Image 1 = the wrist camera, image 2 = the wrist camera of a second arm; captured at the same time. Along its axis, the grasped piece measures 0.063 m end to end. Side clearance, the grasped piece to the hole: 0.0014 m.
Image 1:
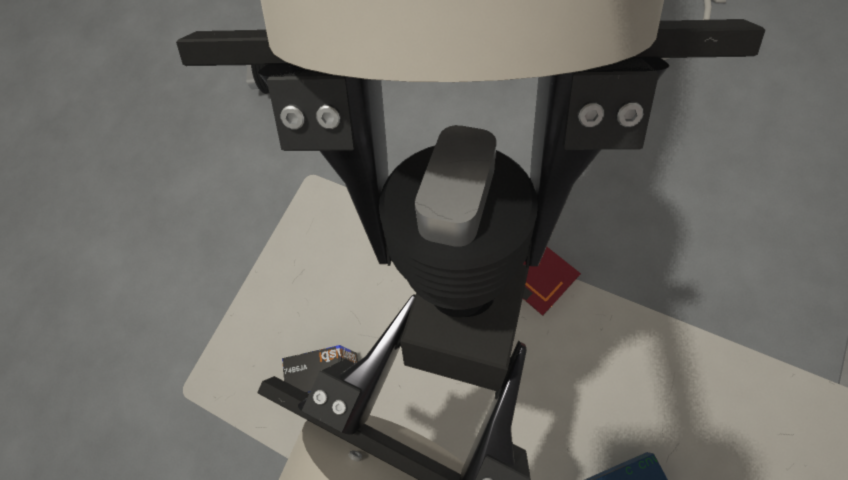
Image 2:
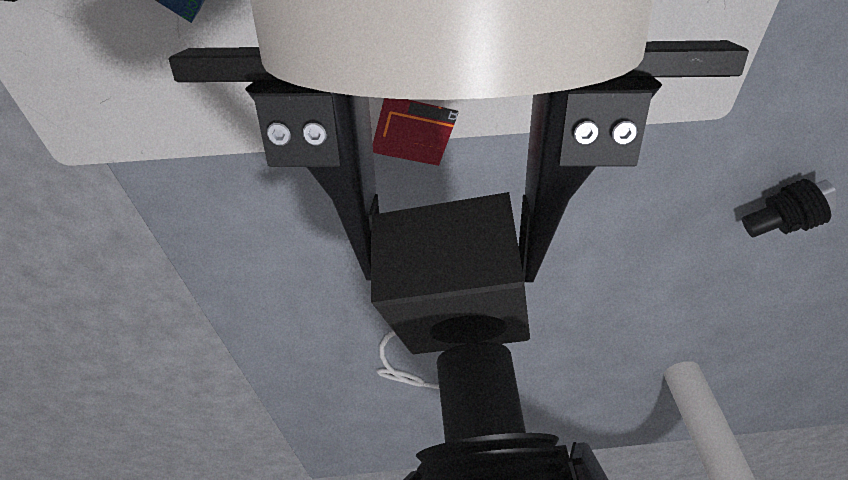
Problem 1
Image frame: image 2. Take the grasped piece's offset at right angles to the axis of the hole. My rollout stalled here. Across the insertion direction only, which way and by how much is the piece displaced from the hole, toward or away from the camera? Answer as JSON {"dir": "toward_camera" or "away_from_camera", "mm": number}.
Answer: {"dir": "toward_camera", "mm": 6.8}

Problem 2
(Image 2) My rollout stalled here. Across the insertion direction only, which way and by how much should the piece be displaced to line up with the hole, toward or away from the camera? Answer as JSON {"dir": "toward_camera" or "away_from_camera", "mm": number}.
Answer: {"dir": "away_from_camera", "mm": 6.8}
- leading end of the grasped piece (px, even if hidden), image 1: x=458, y=292
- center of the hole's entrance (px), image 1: x=465, y=288
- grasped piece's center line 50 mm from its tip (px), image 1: x=457, y=204
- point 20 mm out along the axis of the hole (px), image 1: x=468, y=261
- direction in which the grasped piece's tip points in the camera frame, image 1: [0.06, 0.53, 0.85]
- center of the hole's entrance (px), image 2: x=468, y=330
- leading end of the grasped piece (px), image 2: x=473, y=355
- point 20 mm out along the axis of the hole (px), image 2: x=475, y=402
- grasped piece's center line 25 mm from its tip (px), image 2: x=488, y=457
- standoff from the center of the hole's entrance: 9.4 mm
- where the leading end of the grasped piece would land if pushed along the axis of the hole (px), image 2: x=469, y=321
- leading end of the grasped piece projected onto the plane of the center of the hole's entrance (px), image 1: x=457, y=304
